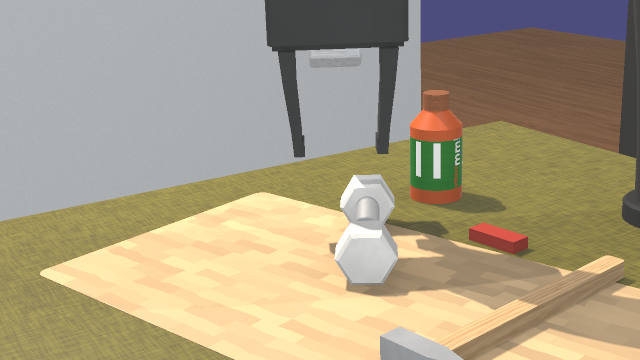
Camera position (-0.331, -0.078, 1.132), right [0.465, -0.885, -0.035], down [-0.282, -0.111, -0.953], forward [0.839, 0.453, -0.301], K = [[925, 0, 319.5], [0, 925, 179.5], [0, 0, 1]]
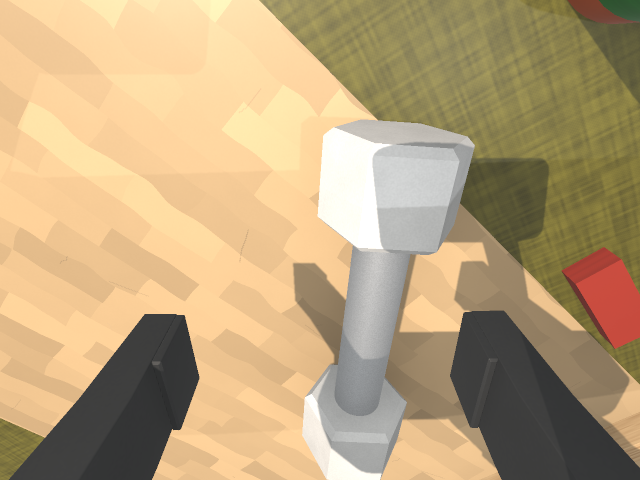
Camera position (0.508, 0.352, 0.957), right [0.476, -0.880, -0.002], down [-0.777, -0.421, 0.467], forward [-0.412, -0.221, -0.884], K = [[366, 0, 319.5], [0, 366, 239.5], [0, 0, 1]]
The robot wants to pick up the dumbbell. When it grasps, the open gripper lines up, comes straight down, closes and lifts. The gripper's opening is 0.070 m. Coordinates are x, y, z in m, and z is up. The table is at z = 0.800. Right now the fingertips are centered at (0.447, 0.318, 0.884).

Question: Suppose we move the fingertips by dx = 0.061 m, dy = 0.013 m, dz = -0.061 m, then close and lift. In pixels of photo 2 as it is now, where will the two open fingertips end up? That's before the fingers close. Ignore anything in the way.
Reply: (271, 84) and (478, 81)

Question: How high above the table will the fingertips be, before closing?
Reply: 0.023 m

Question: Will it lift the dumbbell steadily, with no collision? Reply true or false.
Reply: false
